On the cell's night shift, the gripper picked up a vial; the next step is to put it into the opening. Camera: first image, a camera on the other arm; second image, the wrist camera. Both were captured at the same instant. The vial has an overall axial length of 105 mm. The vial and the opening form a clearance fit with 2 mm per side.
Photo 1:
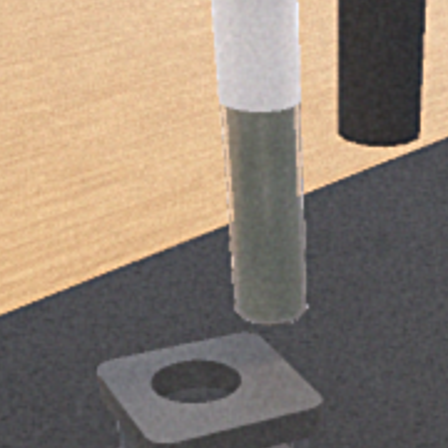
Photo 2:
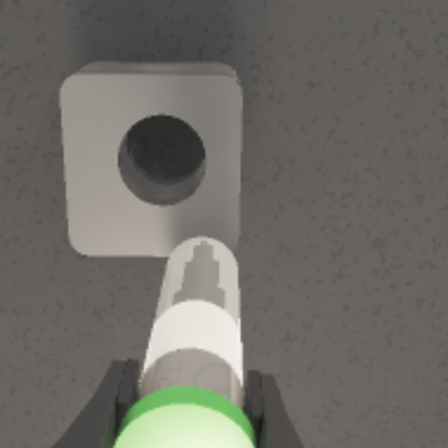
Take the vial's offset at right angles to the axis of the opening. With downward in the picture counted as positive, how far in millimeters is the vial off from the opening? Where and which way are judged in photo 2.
+26.1 mm
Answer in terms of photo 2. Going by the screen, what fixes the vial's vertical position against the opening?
Bring it higher
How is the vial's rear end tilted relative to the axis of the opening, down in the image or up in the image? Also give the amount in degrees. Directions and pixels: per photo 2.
1.0 degrees up
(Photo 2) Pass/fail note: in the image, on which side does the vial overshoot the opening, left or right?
Right
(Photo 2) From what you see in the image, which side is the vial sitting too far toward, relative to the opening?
The right
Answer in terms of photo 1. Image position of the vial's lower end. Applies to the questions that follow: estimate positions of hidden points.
(271, 311)
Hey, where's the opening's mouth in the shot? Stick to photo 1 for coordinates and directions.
(196, 381)
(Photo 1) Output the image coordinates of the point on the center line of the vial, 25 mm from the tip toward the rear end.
(266, 215)
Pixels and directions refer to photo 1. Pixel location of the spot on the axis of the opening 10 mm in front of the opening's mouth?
(192, 344)
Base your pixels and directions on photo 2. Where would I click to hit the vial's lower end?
(202, 271)
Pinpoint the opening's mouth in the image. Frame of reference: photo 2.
(162, 161)
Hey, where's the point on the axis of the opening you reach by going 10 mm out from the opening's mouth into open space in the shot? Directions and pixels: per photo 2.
(160, 169)
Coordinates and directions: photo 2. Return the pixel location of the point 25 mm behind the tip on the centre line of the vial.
(199, 302)
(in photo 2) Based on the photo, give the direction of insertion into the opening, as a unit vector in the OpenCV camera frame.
[0.01, -0.47, 0.88]
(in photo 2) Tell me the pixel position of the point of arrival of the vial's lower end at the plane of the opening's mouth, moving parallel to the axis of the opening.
(202, 261)
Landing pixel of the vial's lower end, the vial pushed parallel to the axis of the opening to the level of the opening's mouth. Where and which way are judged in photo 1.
(272, 343)
